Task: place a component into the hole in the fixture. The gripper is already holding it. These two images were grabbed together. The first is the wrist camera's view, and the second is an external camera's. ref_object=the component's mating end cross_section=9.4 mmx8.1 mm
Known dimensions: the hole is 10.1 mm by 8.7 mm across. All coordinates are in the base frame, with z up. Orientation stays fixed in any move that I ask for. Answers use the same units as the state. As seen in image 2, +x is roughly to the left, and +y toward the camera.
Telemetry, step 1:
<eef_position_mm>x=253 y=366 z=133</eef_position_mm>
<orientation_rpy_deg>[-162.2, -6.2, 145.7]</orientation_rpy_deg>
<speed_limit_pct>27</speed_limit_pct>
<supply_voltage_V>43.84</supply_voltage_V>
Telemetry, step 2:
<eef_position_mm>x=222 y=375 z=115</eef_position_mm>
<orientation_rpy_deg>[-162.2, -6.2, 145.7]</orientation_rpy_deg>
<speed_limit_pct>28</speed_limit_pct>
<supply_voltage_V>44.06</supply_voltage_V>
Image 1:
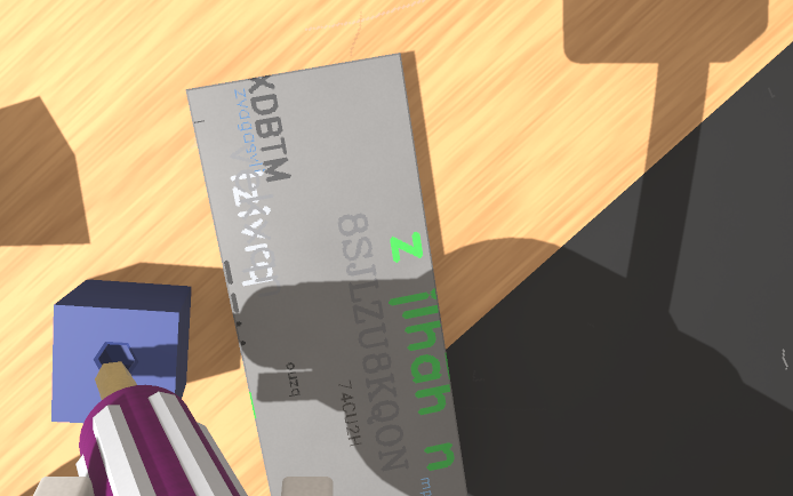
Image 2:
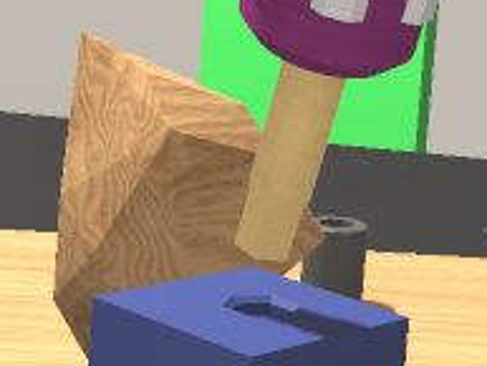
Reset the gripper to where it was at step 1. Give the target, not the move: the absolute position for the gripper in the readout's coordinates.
x=253 y=366 z=133
